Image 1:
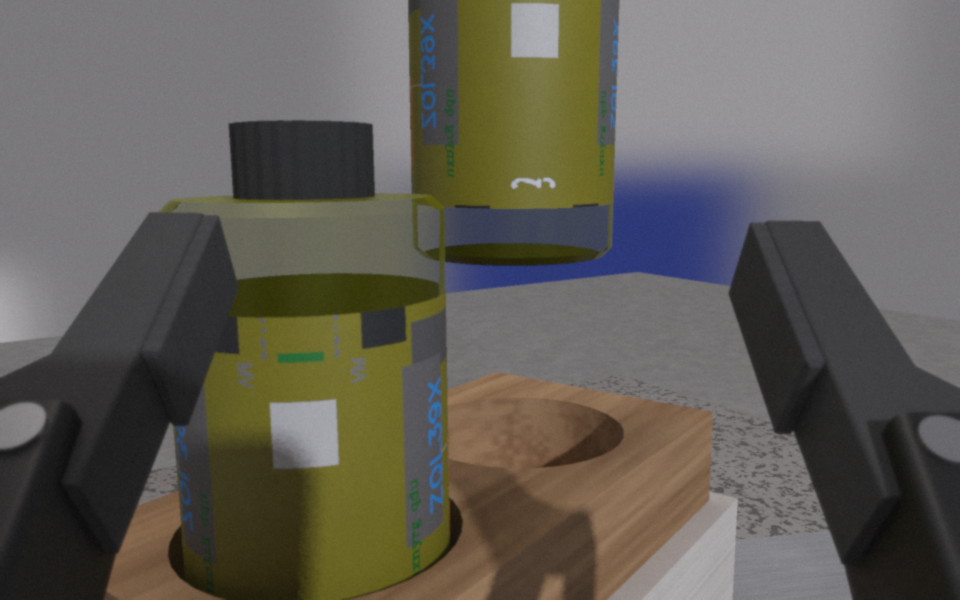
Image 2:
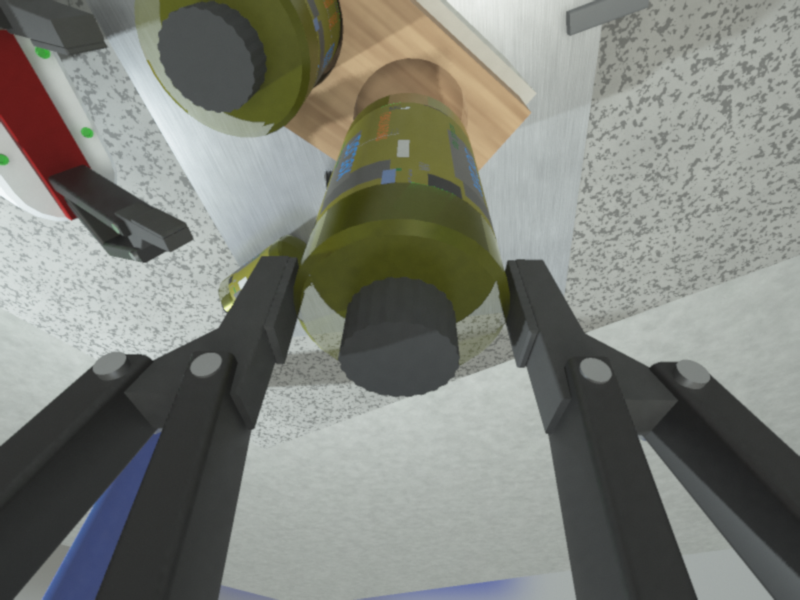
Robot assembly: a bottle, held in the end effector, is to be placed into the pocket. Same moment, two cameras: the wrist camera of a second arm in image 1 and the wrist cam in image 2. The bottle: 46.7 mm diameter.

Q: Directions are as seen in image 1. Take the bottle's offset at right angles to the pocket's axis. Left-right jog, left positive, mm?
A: -2 mm
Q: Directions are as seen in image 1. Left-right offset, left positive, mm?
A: 2 mm
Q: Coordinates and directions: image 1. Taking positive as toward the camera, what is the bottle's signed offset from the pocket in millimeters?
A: +2 mm
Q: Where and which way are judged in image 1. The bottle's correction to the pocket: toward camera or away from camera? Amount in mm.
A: Away from camera, 2 mm.
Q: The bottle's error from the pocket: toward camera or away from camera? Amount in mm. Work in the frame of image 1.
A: Toward camera, 2 mm.
